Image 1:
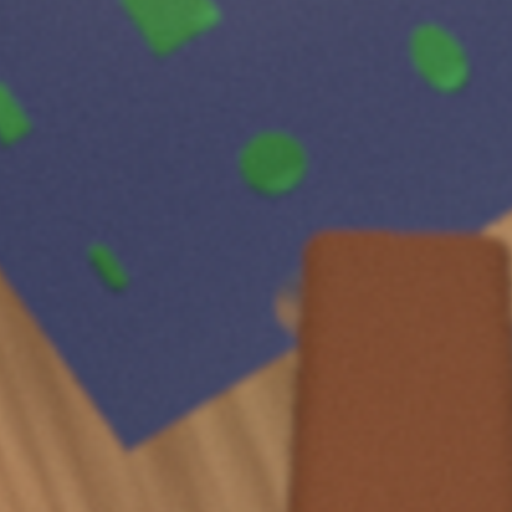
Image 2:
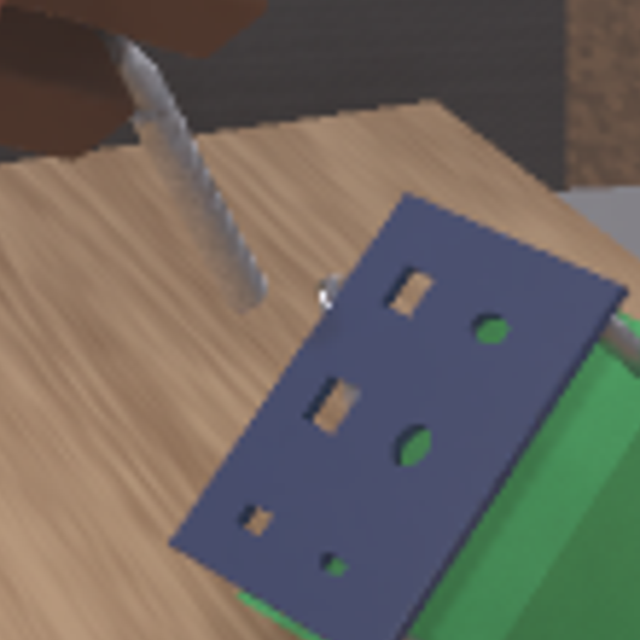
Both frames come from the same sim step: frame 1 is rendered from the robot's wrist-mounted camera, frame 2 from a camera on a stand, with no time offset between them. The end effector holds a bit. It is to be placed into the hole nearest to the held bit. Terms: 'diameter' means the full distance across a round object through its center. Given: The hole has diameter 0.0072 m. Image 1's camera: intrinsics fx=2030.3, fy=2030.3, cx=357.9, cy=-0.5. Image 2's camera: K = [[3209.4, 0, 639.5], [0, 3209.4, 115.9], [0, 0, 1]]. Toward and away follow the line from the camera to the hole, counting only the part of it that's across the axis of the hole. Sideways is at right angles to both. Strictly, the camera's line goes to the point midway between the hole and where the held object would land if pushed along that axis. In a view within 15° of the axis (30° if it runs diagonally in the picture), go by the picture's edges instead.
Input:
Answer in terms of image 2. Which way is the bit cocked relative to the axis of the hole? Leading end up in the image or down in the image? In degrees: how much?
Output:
20 deg down
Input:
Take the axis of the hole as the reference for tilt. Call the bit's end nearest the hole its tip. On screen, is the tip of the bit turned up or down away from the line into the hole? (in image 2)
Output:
down
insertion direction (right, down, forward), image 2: [0.52, 0.53, 0.67]
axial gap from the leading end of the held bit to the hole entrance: 44 mm
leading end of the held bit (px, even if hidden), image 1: (308, 302)
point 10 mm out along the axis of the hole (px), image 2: (373, 414)
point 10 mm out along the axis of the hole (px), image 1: (274, 188)
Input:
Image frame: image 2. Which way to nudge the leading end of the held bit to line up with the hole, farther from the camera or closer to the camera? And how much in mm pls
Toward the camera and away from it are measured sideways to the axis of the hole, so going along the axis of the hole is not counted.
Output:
2 mm farther
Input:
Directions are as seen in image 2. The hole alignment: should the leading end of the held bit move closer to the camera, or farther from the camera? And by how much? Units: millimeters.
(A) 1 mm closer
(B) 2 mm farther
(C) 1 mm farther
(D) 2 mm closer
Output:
B
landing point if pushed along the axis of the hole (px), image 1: (294, 174)
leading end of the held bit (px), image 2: (248, 298)
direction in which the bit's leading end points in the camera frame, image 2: [0.32, 0.78, 0.54]
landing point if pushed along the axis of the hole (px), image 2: (425, 441)
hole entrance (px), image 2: (411, 445)
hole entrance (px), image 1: (273, 164)
